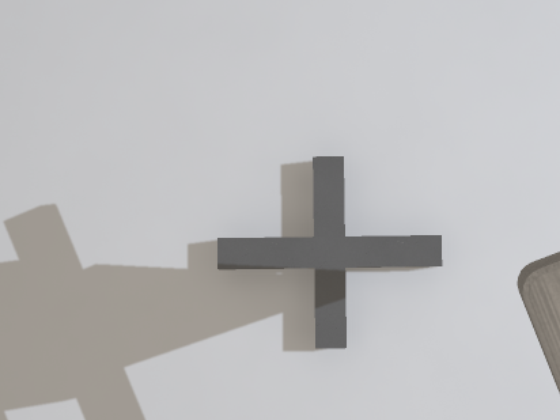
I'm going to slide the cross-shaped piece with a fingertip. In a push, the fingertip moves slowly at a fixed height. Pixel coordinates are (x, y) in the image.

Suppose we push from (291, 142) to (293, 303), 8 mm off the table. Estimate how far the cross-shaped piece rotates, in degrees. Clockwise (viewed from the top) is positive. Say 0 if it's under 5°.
-35
